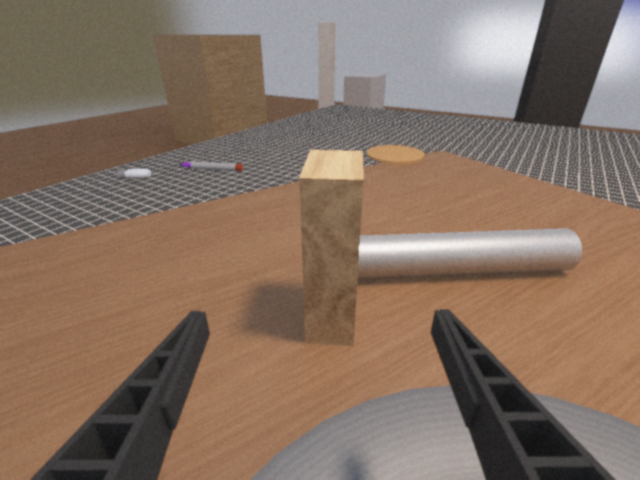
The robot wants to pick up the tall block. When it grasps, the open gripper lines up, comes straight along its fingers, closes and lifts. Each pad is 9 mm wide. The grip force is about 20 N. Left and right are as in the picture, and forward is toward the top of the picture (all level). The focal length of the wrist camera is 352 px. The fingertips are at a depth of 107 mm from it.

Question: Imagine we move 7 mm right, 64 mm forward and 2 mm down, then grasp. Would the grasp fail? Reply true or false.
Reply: true

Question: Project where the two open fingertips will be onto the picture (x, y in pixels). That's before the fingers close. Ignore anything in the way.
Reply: [260, 228] and [407, 227]
